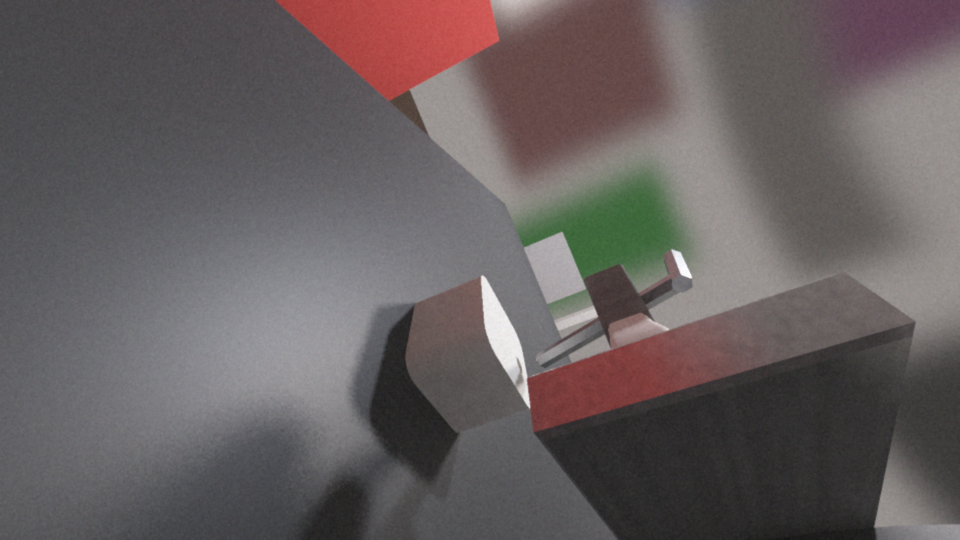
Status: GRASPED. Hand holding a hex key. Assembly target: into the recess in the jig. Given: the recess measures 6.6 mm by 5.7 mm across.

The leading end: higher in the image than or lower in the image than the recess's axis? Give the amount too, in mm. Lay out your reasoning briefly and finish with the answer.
Leading end at (540,361), recess at (519,364)
Gap along the axis ≈ 7.0 mm
Pushed straight in, it lands at (522,367)
Its miss has a component of 3.8 px toward the bottom of the picture
Scale that way ≈ 2.8 px/mm
Offset = 3.8 / 2.8 = 1.4 mm
=> 1.4 mm lower
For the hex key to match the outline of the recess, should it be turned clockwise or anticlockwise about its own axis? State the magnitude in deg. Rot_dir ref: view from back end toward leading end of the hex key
Hard to tell from this view: probably between 8° anticlockwise and 36° anticlockwise. A closer look or another angle would help.
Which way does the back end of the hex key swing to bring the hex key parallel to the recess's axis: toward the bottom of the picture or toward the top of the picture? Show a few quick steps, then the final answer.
Leading end at (540,361)
50 mm back along its center line: (662,290)
If it were straight, that would be at (675,313)
The difference has a component of 25.1 px toward the top of the picture
At about 3.18 px/mm, that's 25.1 / 3.18 = 7.9 mm
Its back end leans asin(7.9 / 50) = 9° that way, so its leading end points toward the bottom of the picture
=> down
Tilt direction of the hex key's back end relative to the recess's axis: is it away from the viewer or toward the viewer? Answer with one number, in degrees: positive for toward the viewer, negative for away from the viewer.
23
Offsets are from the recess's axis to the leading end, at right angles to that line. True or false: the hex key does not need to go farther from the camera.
True
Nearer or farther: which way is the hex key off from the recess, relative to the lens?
Farther
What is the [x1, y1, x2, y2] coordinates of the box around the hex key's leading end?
[535, 354, 545, 368]
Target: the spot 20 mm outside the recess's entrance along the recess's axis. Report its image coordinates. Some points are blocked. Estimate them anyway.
(571,346)
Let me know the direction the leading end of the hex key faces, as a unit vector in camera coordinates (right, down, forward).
[-0.67, 0.56, 0.49]
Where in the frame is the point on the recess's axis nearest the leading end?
(537,358)
